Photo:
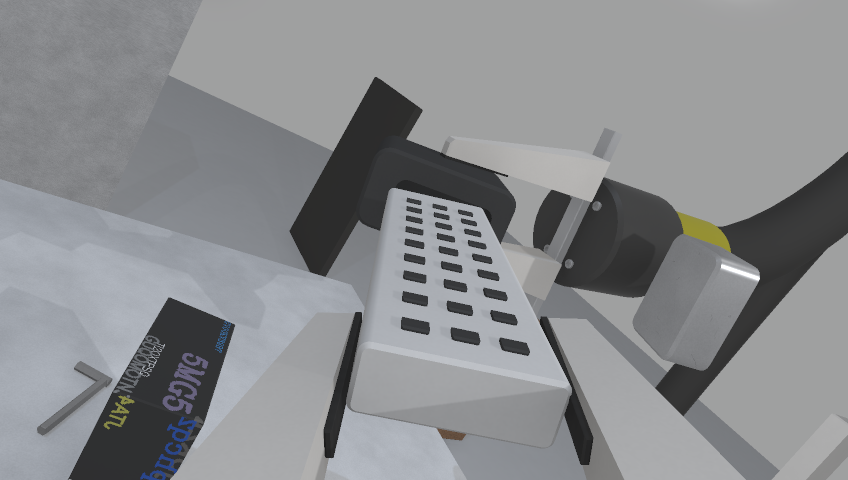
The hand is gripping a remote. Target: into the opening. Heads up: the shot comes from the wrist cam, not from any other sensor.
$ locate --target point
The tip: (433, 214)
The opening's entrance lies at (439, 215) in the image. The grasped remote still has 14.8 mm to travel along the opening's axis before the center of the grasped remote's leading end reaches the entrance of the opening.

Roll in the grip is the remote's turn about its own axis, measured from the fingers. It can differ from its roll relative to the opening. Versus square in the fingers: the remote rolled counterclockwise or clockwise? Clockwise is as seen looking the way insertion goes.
clockwise
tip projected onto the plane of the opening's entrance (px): (431, 205)
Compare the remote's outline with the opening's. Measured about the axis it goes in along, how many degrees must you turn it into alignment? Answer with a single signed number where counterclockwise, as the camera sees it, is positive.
-7 degrees
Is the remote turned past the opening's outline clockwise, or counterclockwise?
counterclockwise
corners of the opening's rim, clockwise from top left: (399, 176), (495, 212), (477, 252), (383, 218)
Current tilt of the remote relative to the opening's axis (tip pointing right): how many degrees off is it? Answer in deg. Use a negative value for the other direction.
0
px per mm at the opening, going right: 2.5
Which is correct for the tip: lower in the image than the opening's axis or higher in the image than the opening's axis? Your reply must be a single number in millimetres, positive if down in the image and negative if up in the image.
-4.3
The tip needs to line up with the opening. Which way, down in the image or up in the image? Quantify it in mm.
down, 4.3 mm
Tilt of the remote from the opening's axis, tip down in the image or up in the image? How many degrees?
0 deg
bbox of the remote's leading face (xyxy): [384, 188, 481, 238]
